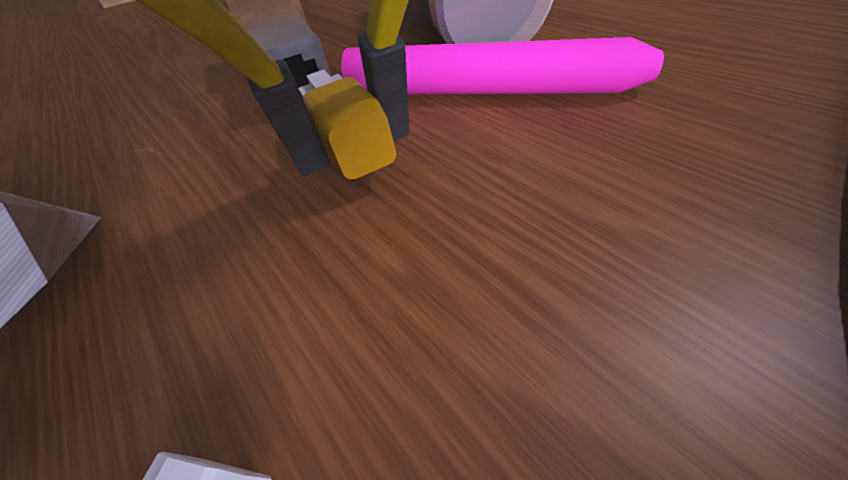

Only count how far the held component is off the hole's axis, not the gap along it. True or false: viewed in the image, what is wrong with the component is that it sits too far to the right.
True
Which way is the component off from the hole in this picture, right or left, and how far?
Right, 3.4 mm
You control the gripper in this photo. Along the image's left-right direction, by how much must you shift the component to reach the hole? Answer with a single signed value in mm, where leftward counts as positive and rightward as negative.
+3.4 mm
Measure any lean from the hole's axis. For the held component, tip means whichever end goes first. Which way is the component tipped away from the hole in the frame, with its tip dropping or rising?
dropping
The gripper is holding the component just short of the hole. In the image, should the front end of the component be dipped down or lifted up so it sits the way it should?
up
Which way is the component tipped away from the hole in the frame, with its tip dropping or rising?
dropping
